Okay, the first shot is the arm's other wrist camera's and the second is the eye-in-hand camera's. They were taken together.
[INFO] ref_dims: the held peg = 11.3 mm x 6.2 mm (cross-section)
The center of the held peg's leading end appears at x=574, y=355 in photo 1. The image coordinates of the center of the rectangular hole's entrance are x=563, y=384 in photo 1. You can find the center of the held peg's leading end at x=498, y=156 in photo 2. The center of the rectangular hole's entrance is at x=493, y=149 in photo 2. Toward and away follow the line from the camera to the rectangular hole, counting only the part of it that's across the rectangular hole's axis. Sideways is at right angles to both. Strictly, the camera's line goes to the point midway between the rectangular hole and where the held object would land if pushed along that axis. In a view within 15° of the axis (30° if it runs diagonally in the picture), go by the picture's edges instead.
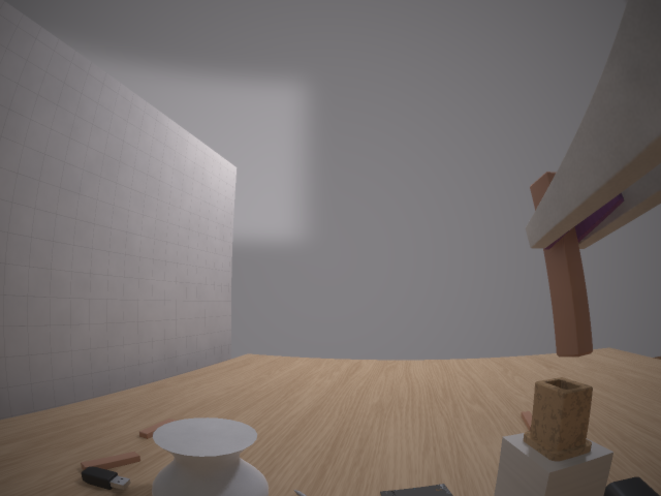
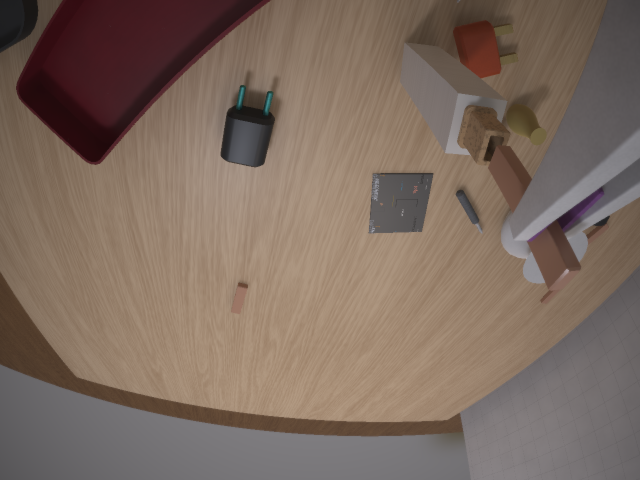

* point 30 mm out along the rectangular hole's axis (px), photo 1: x=565, y=282
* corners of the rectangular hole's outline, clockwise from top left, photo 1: x=544, y=381, x=560, y=379, x=582, y=386, x=566, y=389
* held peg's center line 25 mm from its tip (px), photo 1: x=564, y=271
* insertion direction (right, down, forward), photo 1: [0.00, 0.99, -0.12]
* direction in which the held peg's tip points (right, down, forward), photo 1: [0.05, 0.97, -0.24]
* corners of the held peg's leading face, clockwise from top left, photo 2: x=497, y=145, x=508, y=146, x=499, y=166, x=488, y=166
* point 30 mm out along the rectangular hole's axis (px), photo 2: x=527, y=194
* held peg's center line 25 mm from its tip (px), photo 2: x=527, y=204
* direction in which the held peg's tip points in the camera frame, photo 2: [-0.05, -0.79, 0.61]
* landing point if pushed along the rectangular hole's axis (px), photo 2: x=489, y=145
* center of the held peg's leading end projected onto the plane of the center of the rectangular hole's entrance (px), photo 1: x=572, y=383

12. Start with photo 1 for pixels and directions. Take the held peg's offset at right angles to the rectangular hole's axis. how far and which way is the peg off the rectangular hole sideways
2.9 mm right

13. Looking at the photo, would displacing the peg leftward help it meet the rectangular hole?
Yes

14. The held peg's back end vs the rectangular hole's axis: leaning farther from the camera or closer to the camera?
farther

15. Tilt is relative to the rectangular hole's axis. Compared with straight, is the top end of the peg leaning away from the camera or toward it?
Away

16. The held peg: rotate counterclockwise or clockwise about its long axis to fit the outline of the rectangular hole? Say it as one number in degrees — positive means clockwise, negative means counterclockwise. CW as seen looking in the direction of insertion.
0.4
